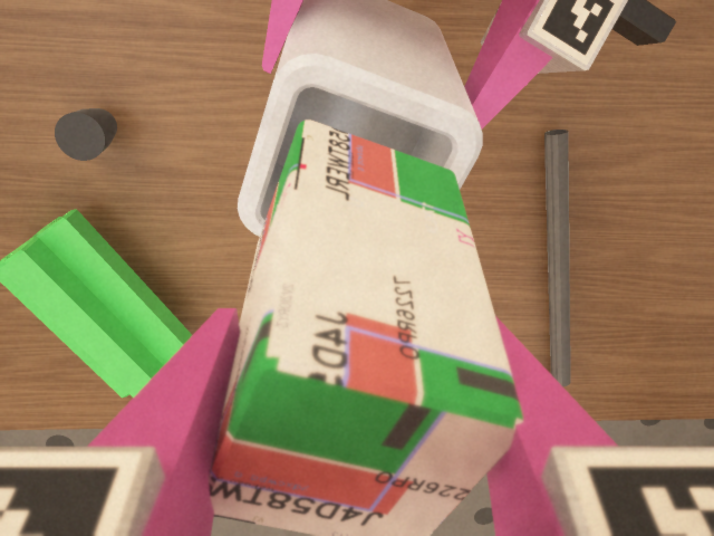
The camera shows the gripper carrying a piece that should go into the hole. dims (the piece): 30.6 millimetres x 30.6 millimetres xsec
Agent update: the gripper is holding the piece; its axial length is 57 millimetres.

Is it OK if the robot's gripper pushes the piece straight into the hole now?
Yes. It's lined up and straight, so slide it straight in.
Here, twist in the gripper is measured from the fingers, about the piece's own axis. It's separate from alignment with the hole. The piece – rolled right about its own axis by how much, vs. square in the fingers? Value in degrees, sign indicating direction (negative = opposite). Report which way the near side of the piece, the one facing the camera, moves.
20.8
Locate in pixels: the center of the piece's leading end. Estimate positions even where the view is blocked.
(352,211)
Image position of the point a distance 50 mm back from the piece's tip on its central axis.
(351,425)
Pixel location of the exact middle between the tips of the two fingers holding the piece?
(353,319)
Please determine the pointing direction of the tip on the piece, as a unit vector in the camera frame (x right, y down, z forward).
[0.00, -0.62, 0.79]
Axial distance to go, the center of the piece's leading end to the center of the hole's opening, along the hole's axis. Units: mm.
10.6 mm
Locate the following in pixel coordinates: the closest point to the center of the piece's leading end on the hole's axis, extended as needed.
(352,211)
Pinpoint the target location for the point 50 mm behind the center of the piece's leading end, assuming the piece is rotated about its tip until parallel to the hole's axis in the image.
(351,424)
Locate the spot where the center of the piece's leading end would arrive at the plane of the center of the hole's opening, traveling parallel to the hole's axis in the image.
(352,184)
